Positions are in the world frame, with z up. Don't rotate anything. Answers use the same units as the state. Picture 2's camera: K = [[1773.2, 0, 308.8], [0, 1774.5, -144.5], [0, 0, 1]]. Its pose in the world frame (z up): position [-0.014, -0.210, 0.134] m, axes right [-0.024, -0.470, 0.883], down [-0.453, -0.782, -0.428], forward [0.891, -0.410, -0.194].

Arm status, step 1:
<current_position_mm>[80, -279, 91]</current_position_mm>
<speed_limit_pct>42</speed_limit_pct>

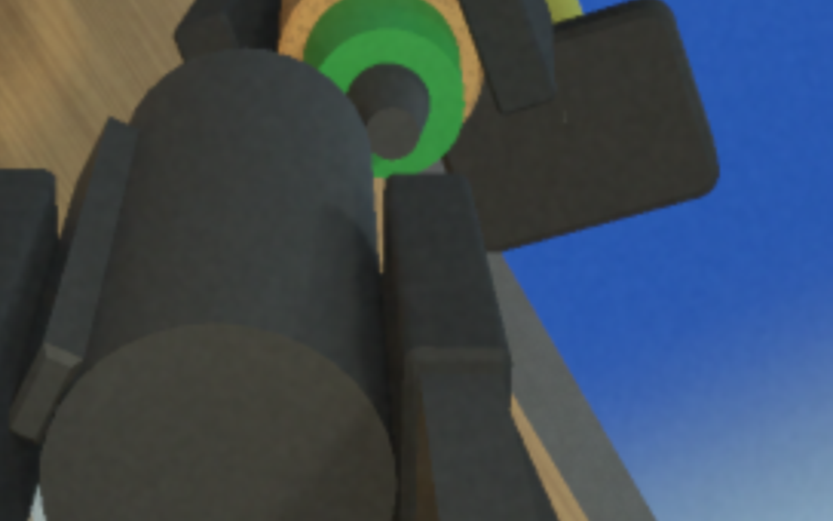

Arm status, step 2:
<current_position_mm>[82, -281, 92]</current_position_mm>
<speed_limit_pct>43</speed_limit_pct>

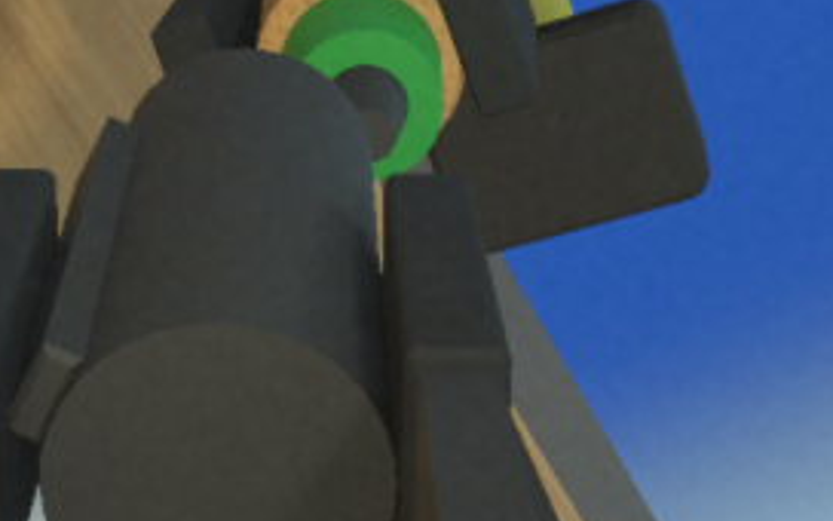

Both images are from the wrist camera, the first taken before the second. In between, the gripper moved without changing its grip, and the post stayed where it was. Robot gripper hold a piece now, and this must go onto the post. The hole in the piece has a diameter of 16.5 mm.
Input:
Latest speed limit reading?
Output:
43%
